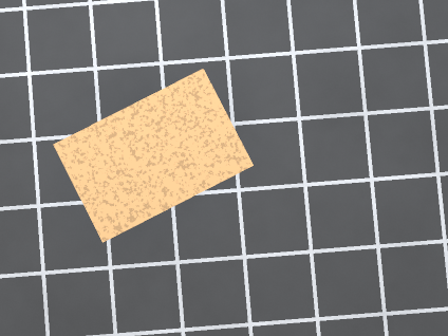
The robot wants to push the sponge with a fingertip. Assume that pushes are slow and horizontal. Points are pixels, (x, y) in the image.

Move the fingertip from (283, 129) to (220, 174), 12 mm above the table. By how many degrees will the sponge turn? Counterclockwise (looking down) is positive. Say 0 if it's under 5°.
-19

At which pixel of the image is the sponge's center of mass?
(153, 157)
